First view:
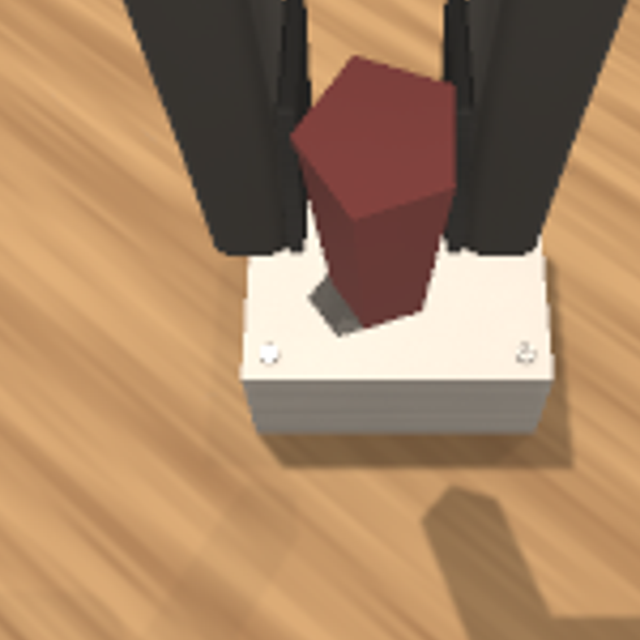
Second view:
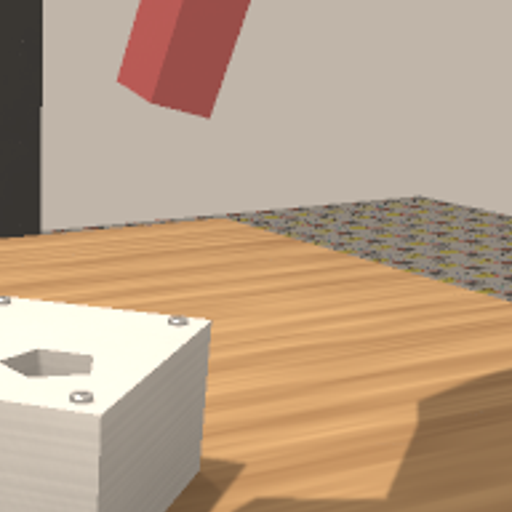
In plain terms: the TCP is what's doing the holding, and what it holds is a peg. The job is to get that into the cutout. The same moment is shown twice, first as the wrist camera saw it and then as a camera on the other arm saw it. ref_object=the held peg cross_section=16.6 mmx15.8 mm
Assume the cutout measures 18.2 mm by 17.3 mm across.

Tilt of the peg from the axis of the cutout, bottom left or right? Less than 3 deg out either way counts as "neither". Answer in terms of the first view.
neither
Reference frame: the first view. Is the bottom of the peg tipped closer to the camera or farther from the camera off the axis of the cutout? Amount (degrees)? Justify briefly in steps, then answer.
Bottom at (381, 281)
50 mm back along its center line: (381, 221)
If it were straight, that would be at (382, 118)
The difference has a component of 93.7 px closer to the camera
At about 6.43 px/mm, that's 93.7 / 6.43 = 14.6 mm
Its top leans asin(14.6 / 50) = 17° that way, so its bottom points farther from the camera
Answer: 17 deg farther
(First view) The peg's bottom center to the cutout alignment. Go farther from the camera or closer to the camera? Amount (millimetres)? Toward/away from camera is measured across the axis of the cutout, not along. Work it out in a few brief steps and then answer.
The first view: bottom at (381, 281), cutout at (352, 297)
The second view: bottom at (167, 98), cutout at (49, 363)
Let g be the gap along the axis, d the offset away from the first view's camera, and s the offset to the right in the first view
s ≈ 5.7 mm
In the first view it looks 2.5 mm out along the axis: 0.43 g + 0.9 d - 0.02 s = 2.5
In the second view it looks 41.7 mm out along the axis: 0.96 g + 0.1 d + 0.27 s = 41.7
Solving: g = 43.7 mm, d = -18.0 mm
Answer: 18.0 mm farther
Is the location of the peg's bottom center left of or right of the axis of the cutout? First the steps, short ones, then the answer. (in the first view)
Bottom at (381, 281), cutout at (352, 297)
Gap along the axis ≈ 43.9 mm
Pushed straight in, it lands at (380, 375)
Its miss has a component of 27.0 px right
Scale that way ≈ 4.78 px/mm
Offset = 27.0 / 4.78 = 5.6 mm
Answer: right
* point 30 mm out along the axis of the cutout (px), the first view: (348, 230)
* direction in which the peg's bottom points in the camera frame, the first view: [0.01, 0.25, 0.97]
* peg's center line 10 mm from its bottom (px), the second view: (189, 31)
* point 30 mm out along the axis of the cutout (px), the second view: (51, 187)
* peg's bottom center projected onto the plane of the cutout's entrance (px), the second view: (152, 366)
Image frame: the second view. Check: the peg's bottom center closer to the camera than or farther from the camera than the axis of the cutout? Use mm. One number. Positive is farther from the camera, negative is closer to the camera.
-0.4
